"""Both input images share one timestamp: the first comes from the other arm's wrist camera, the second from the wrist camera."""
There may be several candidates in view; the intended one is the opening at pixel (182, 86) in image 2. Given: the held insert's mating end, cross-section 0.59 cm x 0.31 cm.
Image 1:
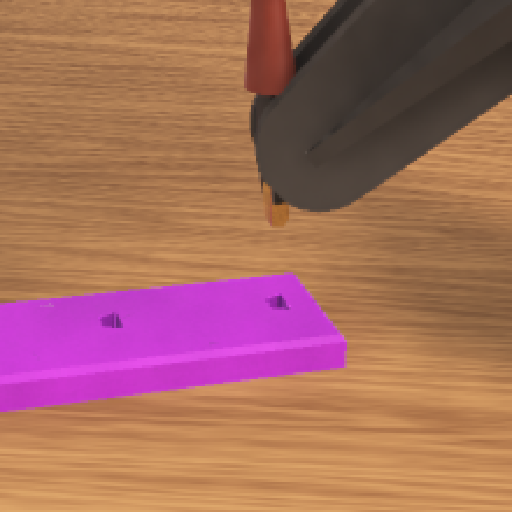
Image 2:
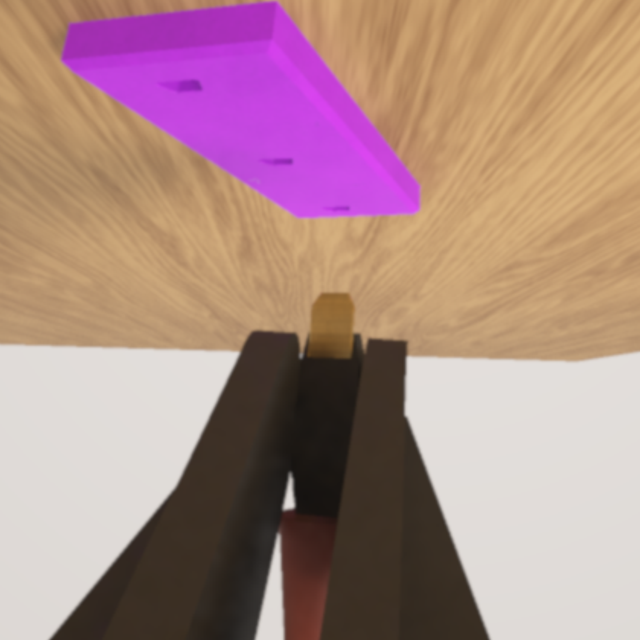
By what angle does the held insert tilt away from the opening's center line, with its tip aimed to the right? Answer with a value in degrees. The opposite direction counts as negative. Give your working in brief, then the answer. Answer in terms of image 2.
Tip at (337, 293)
30 mm back along its center line: (320, 559)
If it were straight, that would be at (320, 564)
The difference has a component of 2.0 px to the right
At about 8.72 px/mm, that's 2.0 / 8.72 = 0.2 mm
Its back end leans asin(0.2 / 30) = 0° that way
Answer: 0
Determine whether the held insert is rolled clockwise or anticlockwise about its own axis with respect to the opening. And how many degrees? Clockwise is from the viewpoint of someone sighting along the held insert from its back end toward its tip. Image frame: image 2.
2° anticlockwise
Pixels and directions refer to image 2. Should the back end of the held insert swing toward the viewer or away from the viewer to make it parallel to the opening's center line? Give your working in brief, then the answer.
Tip at (337, 293)
30 mm back along its center line: (320, 559)
If it were straight, that would be at (320, 564)
The difference has a component of 4.2 px away from the viewer
At about 2.04 px/mm, that's 4.2 / 2.04 = 2.1 mm
Its back end leans asin(2.1 / 30) = 4° that way, so its tip points toward the viewer
Answer: Toward
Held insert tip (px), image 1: (275, 223)
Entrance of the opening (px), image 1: (276, 302)
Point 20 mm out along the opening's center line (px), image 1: (280, 210)
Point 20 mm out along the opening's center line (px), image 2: (159, 227)
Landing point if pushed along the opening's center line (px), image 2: (349, 99)
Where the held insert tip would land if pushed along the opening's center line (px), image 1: (269, 358)
